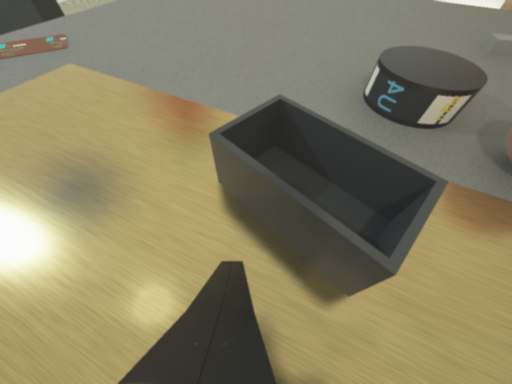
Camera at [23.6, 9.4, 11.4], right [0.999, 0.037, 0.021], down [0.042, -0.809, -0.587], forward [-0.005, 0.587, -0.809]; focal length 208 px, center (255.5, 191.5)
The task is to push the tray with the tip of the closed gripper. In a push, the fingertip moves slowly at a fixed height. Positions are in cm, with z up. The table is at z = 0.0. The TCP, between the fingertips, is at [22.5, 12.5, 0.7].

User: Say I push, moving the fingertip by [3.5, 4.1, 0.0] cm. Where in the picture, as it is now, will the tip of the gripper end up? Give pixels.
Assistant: [296, 200]

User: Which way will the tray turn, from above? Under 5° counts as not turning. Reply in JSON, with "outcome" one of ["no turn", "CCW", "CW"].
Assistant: {"outcome": "no turn"}
